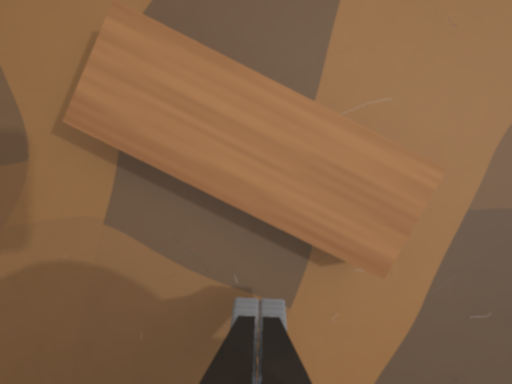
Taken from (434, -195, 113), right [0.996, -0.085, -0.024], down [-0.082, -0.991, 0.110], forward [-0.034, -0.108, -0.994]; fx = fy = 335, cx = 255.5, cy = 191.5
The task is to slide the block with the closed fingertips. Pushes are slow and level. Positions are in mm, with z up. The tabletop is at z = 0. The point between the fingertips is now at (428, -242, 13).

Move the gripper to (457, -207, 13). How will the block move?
It slides, and turns counterclockwise by about 20° (seen from above).

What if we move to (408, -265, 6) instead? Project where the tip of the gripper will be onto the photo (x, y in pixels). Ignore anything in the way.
(205, 365)

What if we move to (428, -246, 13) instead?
(260, 319)
